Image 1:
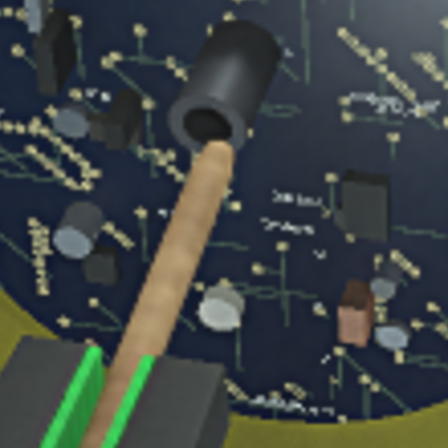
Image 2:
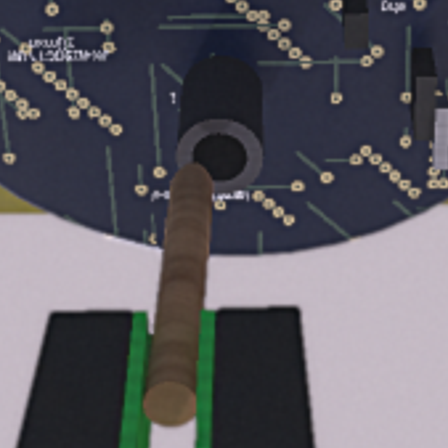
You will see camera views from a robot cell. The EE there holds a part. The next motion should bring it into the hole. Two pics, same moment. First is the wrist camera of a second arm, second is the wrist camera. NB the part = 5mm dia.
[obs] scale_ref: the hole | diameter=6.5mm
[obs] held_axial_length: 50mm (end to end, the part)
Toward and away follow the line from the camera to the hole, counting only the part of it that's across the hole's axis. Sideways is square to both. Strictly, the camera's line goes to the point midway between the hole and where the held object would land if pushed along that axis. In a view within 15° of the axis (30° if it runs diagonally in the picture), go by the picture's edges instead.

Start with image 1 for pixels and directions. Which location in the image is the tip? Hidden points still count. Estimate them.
(220, 150)
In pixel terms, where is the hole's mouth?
(207, 126)
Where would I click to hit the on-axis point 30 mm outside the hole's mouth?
(131, 285)
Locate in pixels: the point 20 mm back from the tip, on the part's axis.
(173, 269)
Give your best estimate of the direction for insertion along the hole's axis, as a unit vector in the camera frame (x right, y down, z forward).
[0.21, -0.57, 0.79]
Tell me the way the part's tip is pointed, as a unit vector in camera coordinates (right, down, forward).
[0.20, -0.66, 0.72]
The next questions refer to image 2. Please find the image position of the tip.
(193, 176)
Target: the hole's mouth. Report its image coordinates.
(219, 157)
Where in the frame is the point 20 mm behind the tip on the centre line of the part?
(185, 254)
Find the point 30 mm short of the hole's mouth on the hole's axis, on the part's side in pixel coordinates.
(214, 302)
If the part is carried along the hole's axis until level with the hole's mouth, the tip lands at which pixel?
(194, 158)
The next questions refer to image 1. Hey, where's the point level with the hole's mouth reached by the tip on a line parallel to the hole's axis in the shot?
(229, 129)
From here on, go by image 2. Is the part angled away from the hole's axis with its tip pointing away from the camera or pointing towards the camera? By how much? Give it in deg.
6.1 degrees away
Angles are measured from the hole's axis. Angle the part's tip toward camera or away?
toward
